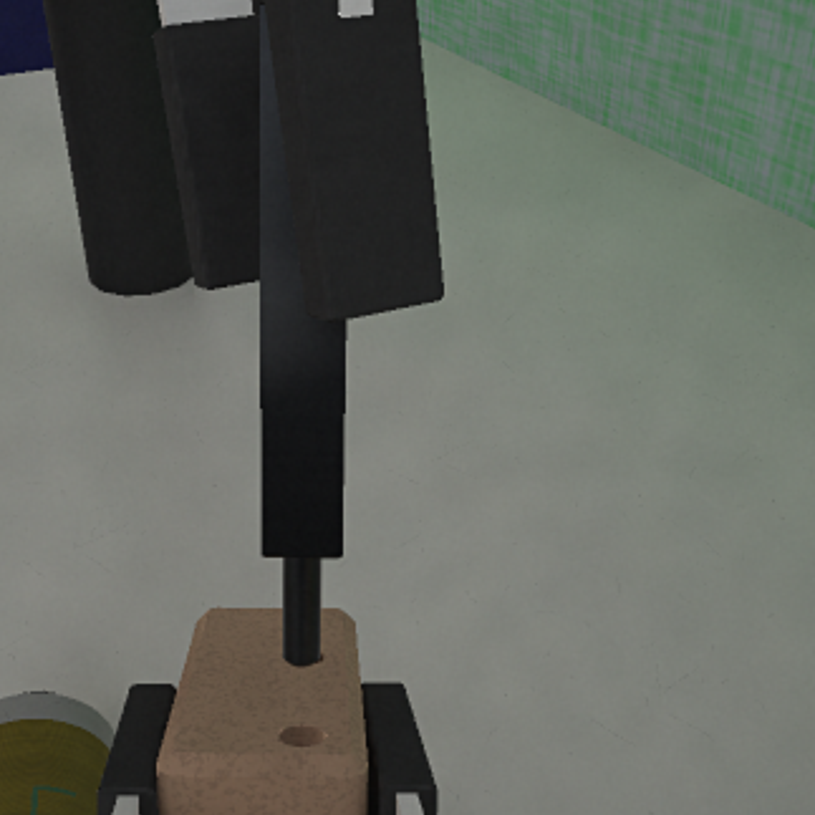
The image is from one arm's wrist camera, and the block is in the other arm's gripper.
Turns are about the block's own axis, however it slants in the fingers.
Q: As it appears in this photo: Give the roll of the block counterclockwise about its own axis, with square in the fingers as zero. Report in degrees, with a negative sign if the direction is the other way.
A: -22

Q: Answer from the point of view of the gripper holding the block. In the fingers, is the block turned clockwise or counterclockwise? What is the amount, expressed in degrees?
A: 22 degrees clockwise

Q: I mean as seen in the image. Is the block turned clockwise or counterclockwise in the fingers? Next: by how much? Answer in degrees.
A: 22 degrees clockwise
